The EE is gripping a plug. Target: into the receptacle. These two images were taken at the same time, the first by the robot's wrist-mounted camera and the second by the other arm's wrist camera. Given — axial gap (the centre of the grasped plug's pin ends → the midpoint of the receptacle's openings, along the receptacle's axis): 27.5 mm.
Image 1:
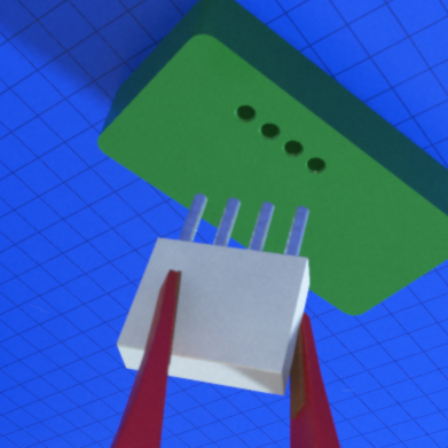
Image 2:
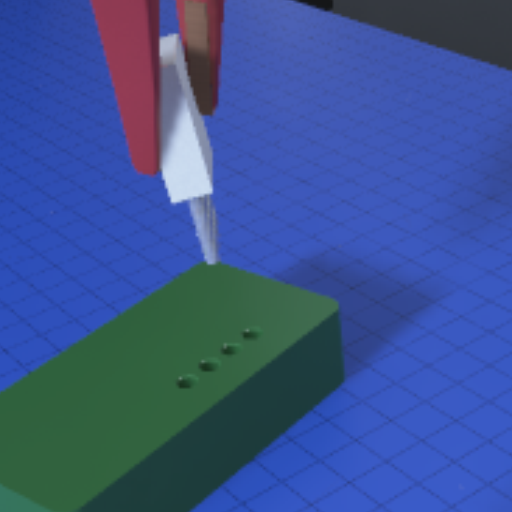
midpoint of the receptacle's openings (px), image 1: [281, 140]
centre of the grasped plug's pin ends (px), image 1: [250, 204]
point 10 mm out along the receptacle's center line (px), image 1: [278, 164]
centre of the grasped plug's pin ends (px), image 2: [213, 243]
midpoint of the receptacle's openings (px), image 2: [220, 356]
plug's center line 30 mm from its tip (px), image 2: [174, 113]
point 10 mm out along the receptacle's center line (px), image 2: [214, 321]
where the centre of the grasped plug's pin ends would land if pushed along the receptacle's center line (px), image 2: [229, 344]
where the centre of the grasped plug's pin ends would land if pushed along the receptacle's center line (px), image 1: [261, 132]

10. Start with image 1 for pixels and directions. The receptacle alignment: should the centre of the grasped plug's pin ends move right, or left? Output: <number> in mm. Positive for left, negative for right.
-5.3

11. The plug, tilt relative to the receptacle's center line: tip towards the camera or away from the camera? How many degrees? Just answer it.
towards, 9°

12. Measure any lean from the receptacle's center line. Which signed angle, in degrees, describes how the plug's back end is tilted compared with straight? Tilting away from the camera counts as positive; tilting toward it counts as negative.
+9°

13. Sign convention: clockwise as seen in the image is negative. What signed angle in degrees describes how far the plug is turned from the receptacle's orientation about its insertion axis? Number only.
44

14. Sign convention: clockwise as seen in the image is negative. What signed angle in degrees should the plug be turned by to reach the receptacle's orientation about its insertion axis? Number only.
-44

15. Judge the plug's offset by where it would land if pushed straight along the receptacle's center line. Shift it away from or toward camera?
Away

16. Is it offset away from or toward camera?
Toward

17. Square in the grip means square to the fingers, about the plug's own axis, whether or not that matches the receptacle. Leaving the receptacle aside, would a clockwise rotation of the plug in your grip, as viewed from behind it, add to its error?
No

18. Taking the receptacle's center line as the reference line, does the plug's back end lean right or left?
left

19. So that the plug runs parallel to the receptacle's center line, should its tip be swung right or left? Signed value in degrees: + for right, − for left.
-7
